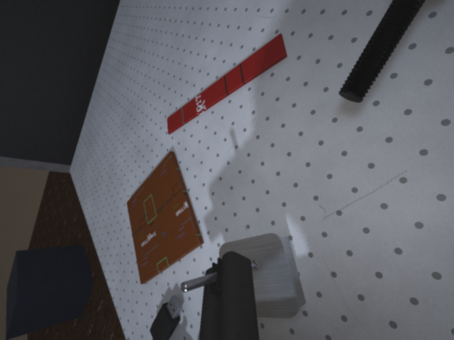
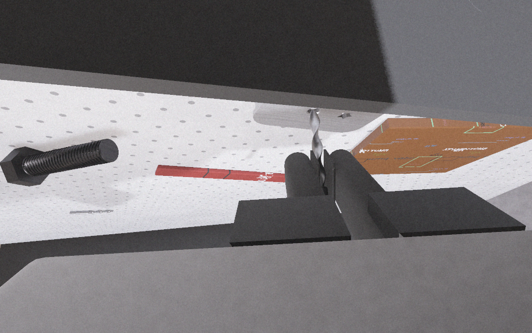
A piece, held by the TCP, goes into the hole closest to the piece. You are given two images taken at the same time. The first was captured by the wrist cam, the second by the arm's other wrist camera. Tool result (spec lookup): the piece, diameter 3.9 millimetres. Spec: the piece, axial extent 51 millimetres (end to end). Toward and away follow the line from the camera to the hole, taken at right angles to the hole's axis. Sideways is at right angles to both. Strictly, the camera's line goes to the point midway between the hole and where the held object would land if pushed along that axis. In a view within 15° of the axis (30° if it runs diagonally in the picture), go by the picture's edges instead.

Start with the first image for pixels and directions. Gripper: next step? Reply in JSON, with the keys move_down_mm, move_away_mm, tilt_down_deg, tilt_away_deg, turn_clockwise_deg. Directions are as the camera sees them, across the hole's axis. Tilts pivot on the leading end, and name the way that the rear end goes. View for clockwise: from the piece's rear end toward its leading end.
{"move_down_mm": 0.2, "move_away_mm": 0.0, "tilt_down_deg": 0, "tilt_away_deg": 0, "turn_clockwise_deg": 0}
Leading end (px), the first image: [255, 264]
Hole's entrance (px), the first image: [255, 264]
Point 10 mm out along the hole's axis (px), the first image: [244, 268]
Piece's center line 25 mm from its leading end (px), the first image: [225, 273]
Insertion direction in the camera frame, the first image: [0.66, 0.12, 0.74]
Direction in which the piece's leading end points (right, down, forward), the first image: [0.66, 0.12, 0.74]
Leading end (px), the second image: [313, 112]
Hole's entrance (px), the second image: [313, 111]
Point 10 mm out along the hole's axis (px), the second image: [316, 137]
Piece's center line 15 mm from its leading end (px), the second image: [317, 151]
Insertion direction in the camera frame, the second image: [-0.05, -0.96, 0.28]
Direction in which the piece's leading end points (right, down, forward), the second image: [-0.05, -0.96, 0.28]
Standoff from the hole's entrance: 0.2 mm
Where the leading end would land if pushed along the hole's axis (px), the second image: [313, 111]
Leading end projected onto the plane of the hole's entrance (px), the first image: [255, 264]
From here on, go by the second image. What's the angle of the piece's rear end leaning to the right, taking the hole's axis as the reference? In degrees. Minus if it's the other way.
0
